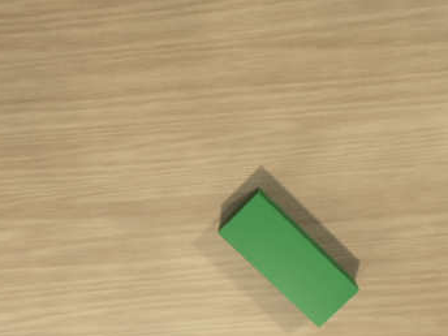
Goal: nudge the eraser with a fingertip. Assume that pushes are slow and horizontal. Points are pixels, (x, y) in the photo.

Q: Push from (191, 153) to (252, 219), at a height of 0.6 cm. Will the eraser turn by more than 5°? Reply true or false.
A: false
